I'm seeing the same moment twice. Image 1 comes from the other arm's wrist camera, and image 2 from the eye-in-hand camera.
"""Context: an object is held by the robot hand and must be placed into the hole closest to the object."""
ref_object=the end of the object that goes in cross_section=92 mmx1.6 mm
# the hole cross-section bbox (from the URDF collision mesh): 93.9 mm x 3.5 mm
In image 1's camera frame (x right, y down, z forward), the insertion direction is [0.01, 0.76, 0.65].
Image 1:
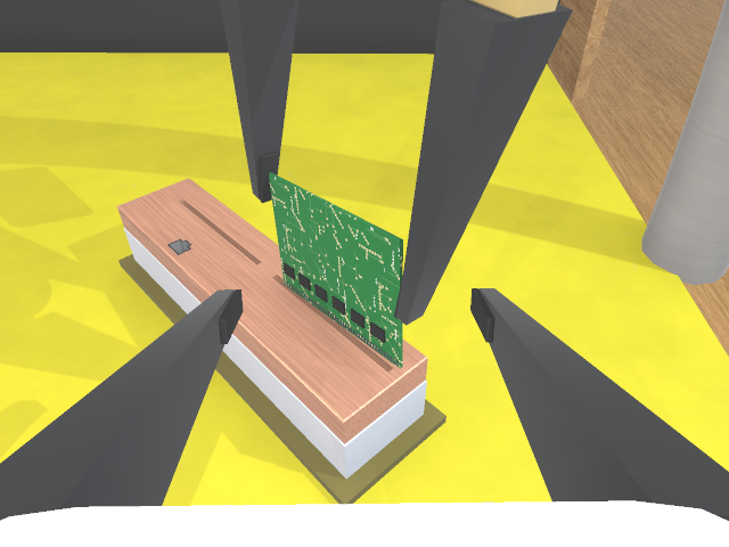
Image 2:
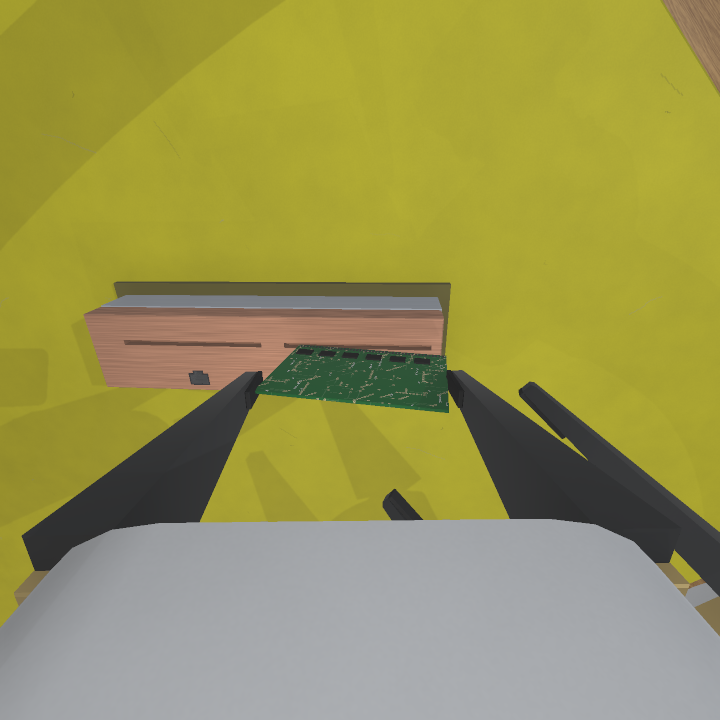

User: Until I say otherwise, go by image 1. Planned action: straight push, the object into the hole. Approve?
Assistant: No. Tilt the object's back end 6.5 deg towards the camera, pivoting on its leading end. Move the object 5.0 mm left and 7.7 mm away from the camera. Then slide it straight in.
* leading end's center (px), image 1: [337, 321]
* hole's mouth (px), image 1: [327, 318]
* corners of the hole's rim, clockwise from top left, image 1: [272, 277], [277, 275], [392, 367], [387, 371]
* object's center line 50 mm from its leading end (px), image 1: [330, 235]
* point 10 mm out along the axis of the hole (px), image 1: [326, 304]
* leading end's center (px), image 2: [370, 351]
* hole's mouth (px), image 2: [356, 346]
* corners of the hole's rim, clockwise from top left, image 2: [284, 342], [430, 345], [430, 350], [285, 347]
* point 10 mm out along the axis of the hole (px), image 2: [355, 353]
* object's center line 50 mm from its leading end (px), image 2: [354, 385]
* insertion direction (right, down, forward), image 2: [0.08, -0.42, 0.90]
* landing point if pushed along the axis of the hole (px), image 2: [371, 347]
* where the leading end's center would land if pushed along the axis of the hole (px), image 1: [337, 328]

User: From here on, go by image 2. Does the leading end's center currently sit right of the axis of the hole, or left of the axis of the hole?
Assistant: right

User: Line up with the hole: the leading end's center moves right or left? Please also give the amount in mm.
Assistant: left, 9.1 mm
